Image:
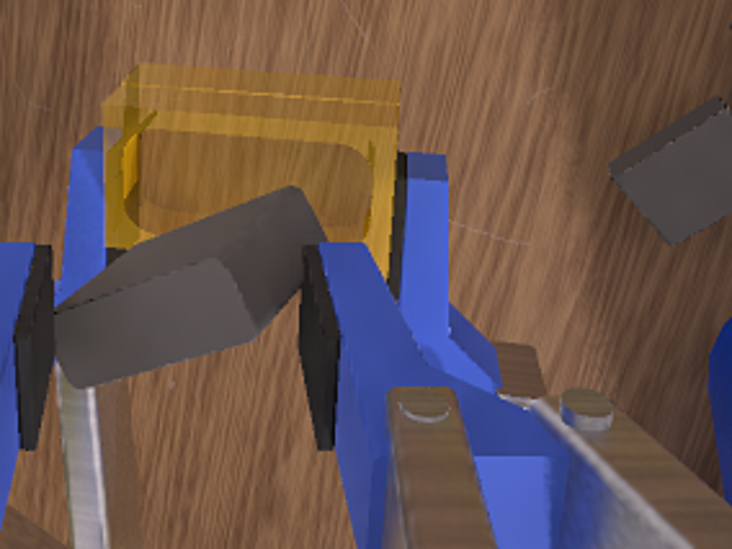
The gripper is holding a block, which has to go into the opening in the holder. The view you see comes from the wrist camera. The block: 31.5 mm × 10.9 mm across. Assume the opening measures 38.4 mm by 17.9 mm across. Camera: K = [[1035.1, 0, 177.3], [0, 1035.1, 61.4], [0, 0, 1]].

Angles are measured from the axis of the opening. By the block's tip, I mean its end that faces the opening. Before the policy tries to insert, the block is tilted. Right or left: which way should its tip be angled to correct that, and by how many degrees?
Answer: Left, 16 degrees
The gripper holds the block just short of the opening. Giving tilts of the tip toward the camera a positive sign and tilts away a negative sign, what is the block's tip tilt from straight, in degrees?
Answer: +6°
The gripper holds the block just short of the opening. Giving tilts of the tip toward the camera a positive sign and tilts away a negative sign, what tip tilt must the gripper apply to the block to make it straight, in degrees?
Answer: -6°
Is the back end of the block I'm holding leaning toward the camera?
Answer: No.
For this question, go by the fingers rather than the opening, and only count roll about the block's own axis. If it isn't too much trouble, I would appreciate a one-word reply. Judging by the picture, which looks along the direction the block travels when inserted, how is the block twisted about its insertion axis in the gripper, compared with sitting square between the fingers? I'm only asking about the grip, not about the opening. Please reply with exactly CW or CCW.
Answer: CCW
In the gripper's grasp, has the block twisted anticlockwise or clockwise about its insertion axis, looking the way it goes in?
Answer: Anticlockwise
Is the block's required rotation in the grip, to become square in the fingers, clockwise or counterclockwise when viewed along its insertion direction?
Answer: Clockwise
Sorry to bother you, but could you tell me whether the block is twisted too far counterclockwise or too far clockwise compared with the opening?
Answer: Counterclockwise
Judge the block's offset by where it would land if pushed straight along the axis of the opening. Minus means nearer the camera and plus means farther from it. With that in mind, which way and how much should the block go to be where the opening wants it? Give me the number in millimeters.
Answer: -2 mm
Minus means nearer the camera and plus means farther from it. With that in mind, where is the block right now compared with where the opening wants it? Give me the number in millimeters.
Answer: +2 mm
